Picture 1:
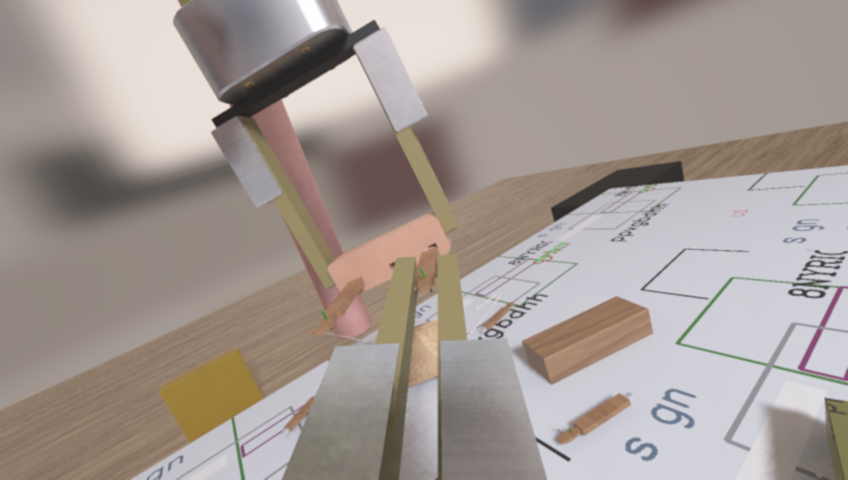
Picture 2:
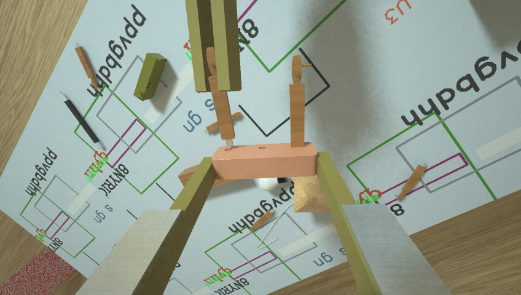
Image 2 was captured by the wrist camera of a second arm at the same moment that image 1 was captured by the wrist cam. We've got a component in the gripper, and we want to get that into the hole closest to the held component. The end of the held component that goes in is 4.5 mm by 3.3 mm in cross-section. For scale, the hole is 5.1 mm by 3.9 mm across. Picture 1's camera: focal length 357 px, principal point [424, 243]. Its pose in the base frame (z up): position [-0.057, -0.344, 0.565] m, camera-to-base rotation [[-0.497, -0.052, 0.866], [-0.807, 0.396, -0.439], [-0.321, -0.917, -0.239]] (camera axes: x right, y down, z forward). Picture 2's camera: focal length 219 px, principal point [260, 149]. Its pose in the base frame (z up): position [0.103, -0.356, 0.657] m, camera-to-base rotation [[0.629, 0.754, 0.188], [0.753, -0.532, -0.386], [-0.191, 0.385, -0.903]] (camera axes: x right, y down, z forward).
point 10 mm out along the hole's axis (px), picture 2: [226, 136]
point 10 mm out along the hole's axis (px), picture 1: [432, 252]
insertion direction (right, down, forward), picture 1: [0.08, -0.25, 0.97]
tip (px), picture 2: [230, 145]
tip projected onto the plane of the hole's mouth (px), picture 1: [431, 249]
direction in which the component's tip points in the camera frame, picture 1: [0.05, -0.20, 0.98]
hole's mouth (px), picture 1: [433, 247]

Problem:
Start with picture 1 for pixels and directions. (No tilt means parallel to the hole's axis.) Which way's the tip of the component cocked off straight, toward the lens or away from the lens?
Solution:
Away

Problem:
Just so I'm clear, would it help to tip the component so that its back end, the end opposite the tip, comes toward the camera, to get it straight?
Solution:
No

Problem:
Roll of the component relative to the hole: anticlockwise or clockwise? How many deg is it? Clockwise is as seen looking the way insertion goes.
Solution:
Can't tell exactly from this view: probably between 17.0 degrees clockwise and 15.0 degrees anticlockwise. A closer look or another angle would help.
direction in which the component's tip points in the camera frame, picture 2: [0.12, 0.89, 0.43]

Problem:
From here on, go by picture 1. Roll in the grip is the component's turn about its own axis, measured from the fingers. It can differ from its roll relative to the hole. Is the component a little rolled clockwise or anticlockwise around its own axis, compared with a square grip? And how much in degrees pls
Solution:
Can't tell exactly from this view: somewhere between 15.0 degrees anticlockwise and 47.0 degrees anticlockwise. I'd look again from closer, or from another side.

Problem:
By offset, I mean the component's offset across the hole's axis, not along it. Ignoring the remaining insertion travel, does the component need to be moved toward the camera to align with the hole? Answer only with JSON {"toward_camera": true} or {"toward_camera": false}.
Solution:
{"toward_camera": true}

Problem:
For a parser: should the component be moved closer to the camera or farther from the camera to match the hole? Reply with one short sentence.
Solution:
It should be moved closer to the camera.
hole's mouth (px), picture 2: [228, 149]
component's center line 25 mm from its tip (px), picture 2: [223, 113]
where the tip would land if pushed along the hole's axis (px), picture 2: [230, 148]
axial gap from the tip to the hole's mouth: 2.7 mm
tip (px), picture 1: [430, 250]

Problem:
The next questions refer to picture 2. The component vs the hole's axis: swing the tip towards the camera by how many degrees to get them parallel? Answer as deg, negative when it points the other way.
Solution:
1.5
